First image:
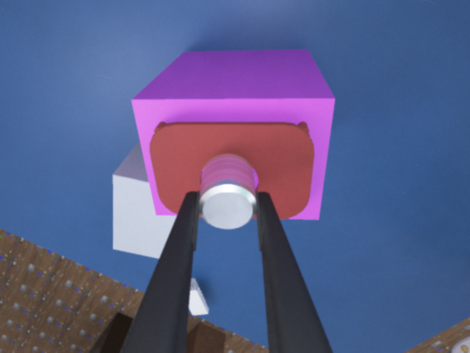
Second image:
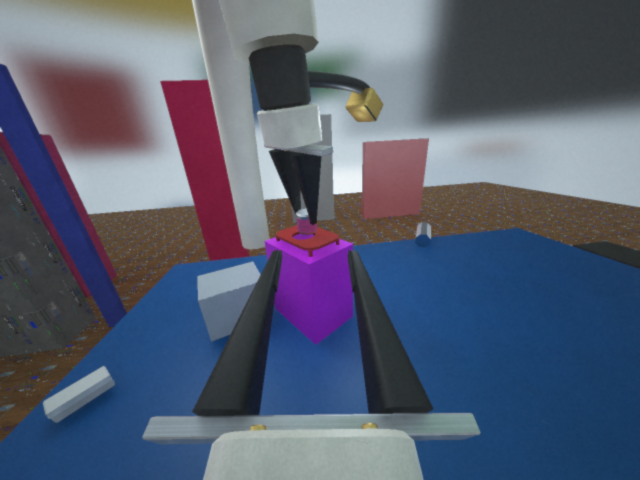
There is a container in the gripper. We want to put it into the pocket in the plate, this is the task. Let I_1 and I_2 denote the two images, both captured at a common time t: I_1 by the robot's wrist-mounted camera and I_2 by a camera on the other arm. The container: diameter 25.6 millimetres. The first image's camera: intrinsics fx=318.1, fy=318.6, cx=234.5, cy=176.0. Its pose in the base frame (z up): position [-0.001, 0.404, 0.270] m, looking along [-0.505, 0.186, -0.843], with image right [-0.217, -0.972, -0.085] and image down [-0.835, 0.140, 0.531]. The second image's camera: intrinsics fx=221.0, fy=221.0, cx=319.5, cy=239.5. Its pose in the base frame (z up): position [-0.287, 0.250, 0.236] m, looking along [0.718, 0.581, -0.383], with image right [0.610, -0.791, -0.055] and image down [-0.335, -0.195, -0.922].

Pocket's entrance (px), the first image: [228, 181]
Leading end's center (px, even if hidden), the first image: [227, 173]
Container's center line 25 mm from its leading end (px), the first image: [227, 205]
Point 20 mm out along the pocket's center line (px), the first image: [224, 205]
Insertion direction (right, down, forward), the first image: [0.08, -0.53, 0.84]
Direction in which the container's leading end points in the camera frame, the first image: [-0.02, -0.58, 0.81]
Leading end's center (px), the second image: [307, 231]
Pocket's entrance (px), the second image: [303, 235]
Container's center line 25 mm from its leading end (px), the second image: [306, 214]
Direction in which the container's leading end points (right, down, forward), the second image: [0.03, 0.87, 0.49]
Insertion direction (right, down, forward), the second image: [0.05, 0.92, 0.38]
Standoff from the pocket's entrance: 2.8 mm
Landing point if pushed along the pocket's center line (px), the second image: [307, 233]
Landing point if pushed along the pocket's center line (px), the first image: [228, 170]
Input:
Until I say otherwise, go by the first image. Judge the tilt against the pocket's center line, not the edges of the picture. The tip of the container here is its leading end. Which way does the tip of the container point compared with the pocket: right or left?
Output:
Left
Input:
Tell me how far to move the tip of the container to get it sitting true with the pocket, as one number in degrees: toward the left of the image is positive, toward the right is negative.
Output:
-6.2°
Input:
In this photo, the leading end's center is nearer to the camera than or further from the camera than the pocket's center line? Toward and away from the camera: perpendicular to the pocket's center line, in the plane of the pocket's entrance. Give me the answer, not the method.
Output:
Nearer
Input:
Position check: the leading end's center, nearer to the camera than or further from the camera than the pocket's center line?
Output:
Nearer
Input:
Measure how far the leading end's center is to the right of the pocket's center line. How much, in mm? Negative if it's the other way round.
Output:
-1.3
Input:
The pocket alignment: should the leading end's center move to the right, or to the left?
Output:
Right
